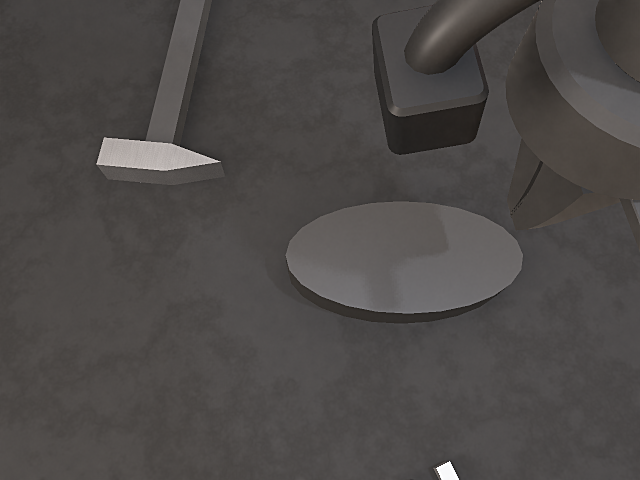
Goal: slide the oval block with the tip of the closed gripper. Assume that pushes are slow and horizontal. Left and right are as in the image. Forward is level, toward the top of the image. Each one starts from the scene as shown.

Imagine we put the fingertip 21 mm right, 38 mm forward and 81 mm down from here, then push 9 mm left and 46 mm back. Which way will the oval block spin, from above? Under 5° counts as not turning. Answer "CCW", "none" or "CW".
CW

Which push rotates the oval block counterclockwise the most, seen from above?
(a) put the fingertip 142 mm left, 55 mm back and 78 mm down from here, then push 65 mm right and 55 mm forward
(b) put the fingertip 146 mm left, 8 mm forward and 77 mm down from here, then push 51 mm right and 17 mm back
(b)

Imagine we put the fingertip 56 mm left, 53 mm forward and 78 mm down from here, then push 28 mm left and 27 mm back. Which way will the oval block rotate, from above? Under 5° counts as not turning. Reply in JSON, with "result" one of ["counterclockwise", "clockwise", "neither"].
{"result": "counterclockwise"}
